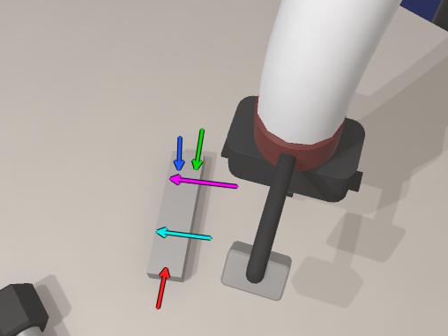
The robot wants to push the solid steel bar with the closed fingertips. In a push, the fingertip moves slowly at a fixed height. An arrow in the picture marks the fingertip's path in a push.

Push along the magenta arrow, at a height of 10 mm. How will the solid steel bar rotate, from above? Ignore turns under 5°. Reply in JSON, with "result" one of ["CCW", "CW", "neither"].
{"result": "CCW"}

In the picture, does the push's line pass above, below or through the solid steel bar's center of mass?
Above it

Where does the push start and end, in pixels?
From (236, 186) to (171, 178)
